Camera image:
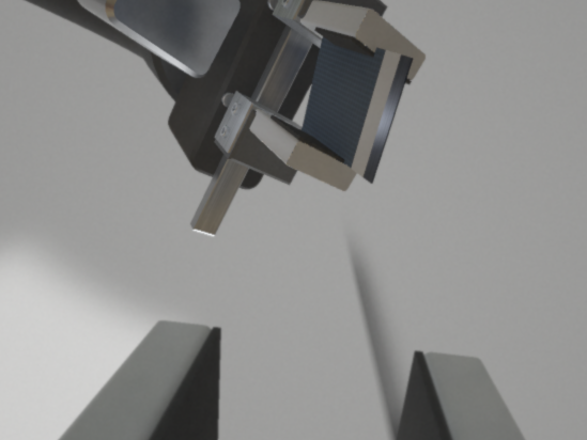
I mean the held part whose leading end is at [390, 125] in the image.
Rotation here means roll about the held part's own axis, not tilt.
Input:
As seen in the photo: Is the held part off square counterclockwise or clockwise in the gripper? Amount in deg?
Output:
18° counterclockwise
